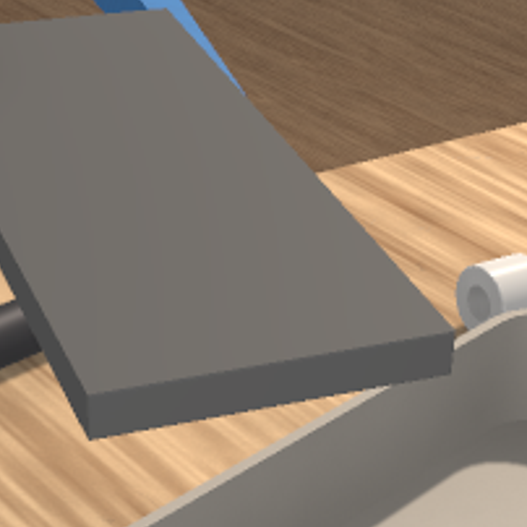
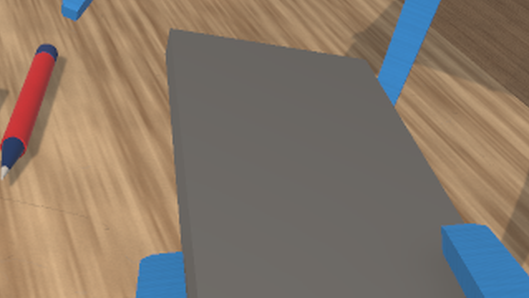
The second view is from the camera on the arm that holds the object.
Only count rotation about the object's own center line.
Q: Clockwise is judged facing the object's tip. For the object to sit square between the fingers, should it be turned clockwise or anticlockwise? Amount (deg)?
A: Clockwise, 15°
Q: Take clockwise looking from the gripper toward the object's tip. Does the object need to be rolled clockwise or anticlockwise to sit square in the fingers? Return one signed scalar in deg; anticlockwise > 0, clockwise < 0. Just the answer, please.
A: 15
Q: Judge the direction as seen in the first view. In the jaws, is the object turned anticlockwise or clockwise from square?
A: Anticlockwise
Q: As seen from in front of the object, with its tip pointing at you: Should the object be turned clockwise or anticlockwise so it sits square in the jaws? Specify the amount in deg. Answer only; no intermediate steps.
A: Clockwise, 15°
